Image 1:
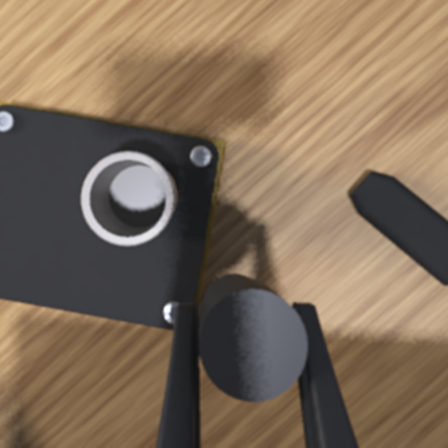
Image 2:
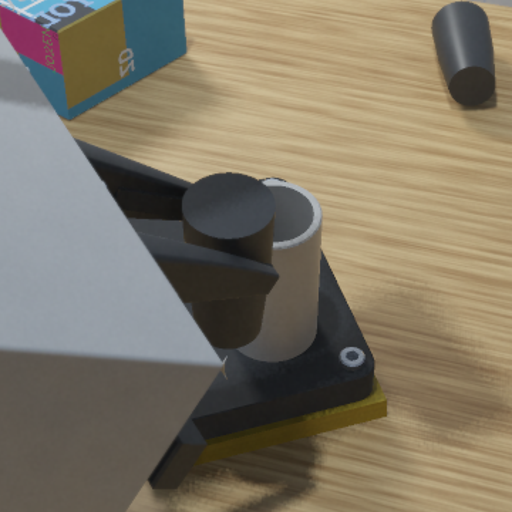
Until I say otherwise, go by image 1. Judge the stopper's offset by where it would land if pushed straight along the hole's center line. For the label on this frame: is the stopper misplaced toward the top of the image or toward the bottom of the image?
Bottom
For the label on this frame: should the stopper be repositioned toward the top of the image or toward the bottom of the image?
Top
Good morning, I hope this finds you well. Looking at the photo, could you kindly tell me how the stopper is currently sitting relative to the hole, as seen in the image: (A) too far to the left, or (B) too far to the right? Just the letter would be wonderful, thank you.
B
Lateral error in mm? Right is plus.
25.0 mm
